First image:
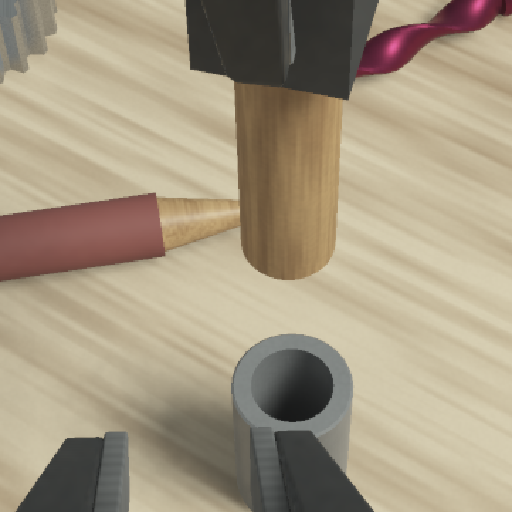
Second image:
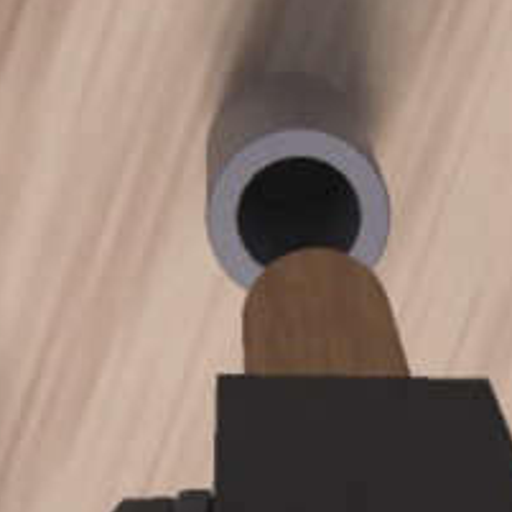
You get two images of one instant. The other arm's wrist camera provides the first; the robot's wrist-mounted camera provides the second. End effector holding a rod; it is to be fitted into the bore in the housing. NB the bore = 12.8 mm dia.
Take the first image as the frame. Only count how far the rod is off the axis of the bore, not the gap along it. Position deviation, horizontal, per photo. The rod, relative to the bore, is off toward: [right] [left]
Left
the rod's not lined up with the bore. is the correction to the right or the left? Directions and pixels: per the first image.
to the right
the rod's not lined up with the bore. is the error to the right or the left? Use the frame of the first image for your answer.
to the left
